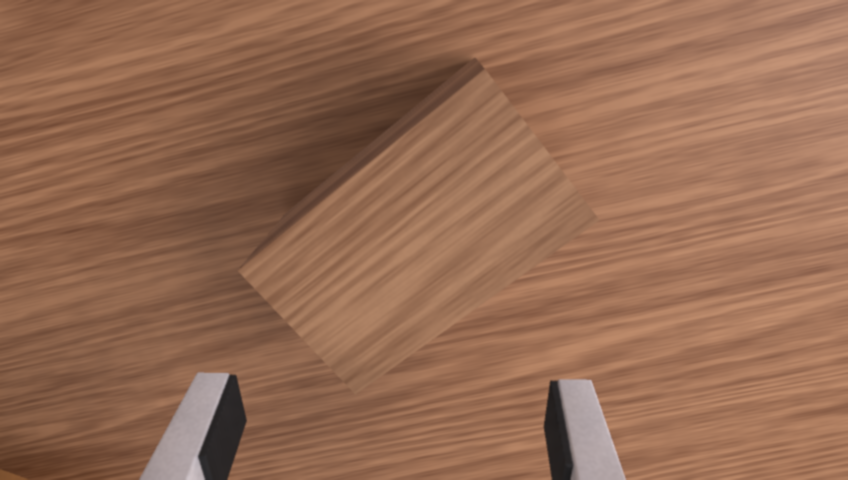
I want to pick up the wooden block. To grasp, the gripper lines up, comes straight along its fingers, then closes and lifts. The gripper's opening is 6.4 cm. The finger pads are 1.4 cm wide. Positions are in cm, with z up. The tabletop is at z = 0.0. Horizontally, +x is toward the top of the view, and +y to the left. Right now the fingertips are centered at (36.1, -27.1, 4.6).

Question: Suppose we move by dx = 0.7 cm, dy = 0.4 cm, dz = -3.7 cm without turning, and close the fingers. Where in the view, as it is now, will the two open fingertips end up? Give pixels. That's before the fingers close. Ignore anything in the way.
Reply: (265, 298) and (510, 301)

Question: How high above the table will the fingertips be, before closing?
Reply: 0.9 cm

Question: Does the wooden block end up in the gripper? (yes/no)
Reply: no

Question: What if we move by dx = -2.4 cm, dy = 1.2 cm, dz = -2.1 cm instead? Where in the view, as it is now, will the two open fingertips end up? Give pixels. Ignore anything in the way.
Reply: (227, 432) and (479, 437)
